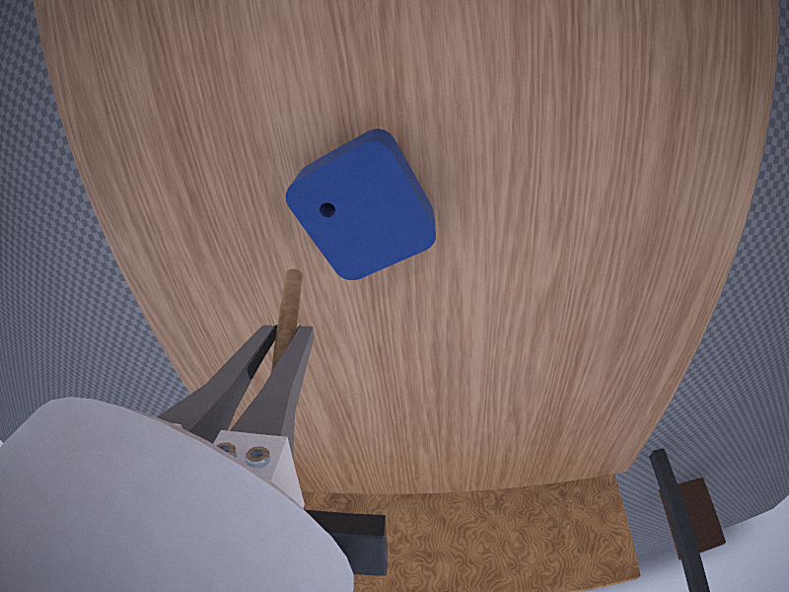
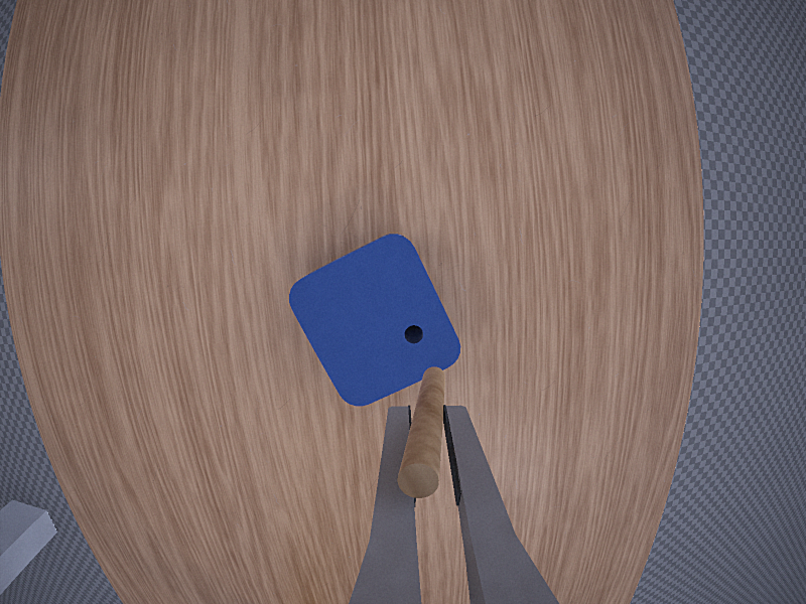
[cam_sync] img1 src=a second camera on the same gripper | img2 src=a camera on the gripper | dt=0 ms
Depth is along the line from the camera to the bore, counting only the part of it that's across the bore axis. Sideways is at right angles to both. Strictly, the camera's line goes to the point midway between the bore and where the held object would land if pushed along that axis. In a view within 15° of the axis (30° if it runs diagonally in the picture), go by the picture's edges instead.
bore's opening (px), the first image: (327, 210)
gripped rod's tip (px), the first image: (293, 275)
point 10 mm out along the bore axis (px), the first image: (324, 217)
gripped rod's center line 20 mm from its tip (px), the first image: (290, 304)
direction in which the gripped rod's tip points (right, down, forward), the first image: [-0.10, -0.66, 0.75]
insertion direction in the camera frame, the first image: [0.04, -0.60, 0.80]
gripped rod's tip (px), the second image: (434, 377)
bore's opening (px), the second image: (413, 334)
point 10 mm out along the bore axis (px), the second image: (414, 339)
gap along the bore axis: 68.2 mm
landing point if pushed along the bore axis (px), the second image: (421, 330)
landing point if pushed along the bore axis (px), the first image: (321, 213)
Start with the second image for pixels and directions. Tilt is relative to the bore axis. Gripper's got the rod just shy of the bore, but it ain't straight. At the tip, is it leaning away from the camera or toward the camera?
Away
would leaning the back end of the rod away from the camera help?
yes
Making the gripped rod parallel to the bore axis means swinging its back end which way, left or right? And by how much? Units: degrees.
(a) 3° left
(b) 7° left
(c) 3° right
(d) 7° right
d
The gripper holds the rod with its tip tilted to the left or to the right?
The tip is tilted to the right.
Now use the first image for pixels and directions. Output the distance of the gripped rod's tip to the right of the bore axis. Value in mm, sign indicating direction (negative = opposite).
-2.4
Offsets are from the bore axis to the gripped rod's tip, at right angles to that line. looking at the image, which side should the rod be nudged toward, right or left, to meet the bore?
right
